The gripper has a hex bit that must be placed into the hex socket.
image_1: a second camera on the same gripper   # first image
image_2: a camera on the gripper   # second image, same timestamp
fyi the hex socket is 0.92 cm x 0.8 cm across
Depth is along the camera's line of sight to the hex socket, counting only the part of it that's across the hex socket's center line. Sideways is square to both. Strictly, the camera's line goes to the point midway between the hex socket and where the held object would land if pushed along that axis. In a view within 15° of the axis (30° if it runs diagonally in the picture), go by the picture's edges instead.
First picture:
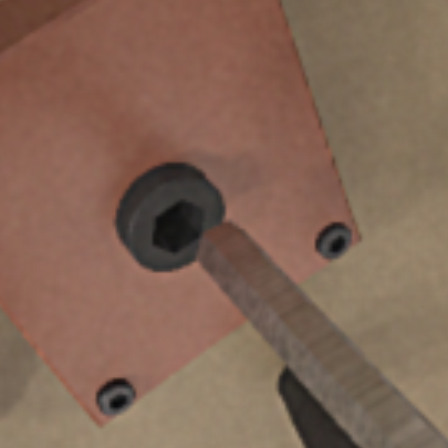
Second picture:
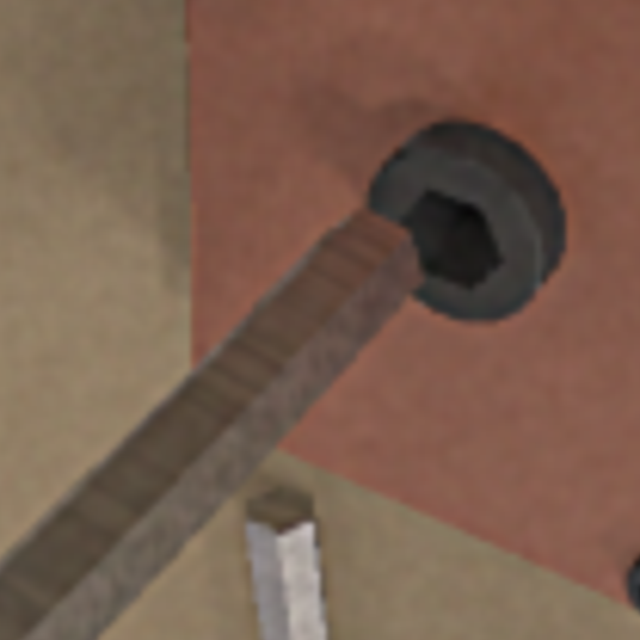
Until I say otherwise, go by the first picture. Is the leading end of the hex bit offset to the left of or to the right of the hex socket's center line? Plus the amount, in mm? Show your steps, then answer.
Tip at (219, 243), hex socket at (178, 227)
Gap along the axis ≈ 6.2 mm
Pushed straight in, it lands at (200, 221)
Its miss has a component of 19.5 px to the right
Scale that way ≈ 6.98 px/mm
Offset = 19.5 / 6.98 = 2.8 mm
So: right, 2.8 mm
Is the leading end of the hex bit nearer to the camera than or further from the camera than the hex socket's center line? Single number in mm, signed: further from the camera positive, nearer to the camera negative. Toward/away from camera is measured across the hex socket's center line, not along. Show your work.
The first picture: tip at (219, 243), hex socket at (178, 227)
The second picture: tip at (379, 251), hex socket at (450, 240)
Let g be the gap along the axis, d the offset away from the first picture's camera, and s the offset to the right in the first picture
s ≈ 2.8 mm
In the first picture it looks 5.6 mm out along the axis: 0.66 g + 0.75 d - 0.01 s = 5.6
In the second picture it looks 4.3 mm out along the axis: 0.67 g - 0.58 d + 0.46 s = 4.3
Solving: g = 6.2 mm, d = 2.0 mm
So: 2.0
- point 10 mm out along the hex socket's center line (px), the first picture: (210, 263)
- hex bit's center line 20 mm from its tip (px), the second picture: (240, 399)
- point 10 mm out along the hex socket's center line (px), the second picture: (390, 308)
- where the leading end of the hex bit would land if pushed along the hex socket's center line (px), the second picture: (416, 211)
